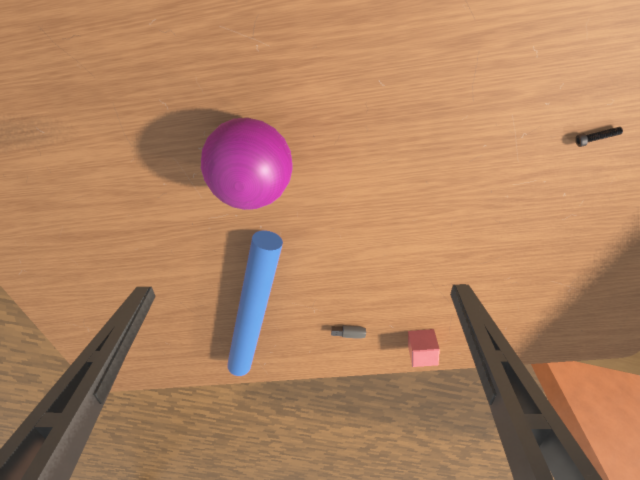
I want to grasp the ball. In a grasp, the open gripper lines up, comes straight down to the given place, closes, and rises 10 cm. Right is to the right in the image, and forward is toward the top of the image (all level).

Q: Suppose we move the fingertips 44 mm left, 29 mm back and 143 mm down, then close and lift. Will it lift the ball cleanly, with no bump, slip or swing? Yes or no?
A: Yes

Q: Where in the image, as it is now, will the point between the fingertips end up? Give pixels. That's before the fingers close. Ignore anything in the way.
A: (248, 169)

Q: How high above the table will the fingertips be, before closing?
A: 37 mm

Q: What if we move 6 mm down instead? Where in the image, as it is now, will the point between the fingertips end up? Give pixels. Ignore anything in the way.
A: (301, 278)

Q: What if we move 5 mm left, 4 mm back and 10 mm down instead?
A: (288, 279)

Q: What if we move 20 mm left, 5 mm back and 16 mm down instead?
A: (251, 269)

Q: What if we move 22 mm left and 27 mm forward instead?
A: (222, 222)

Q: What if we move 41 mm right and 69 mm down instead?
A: (395, 187)

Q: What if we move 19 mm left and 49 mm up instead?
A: (206, 442)

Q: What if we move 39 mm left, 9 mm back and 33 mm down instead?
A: (211, 248)

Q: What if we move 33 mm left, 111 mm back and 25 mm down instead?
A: (249, 400)
